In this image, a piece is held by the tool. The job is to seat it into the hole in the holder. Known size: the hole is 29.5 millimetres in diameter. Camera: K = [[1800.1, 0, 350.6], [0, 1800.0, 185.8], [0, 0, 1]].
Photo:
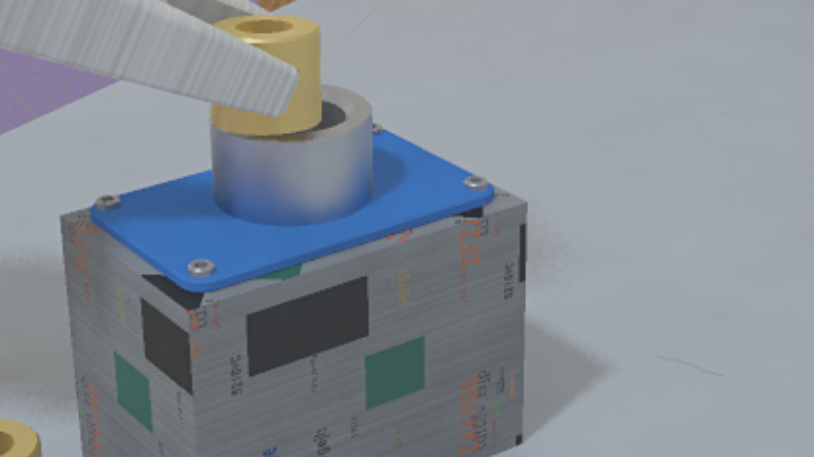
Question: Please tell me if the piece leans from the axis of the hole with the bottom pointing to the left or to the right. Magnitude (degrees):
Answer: Left, 1 deg

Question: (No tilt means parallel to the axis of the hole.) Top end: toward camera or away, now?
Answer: away

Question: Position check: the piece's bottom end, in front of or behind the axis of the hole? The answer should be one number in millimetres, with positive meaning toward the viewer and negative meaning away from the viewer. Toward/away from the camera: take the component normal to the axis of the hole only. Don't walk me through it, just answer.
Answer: 15.2

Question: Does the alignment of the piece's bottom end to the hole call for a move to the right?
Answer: Yes

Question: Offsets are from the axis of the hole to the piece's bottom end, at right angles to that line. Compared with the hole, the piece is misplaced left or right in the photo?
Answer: Left
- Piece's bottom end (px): (266, 119)
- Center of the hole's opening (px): (290, 110)
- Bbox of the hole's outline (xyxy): [235, 90, 346, 131]
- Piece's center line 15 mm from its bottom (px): (265, 62)
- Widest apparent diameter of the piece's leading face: 110 px
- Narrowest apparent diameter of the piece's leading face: 30 px
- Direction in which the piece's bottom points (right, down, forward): [0.01, 0.95, 0.31]
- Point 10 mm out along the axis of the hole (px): (289, 75)
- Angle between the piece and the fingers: 66 deg
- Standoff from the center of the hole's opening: 3.8 mm
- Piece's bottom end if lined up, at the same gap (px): (290, 97)
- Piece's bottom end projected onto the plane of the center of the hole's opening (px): (266, 132)
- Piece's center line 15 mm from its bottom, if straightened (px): (263, 64)
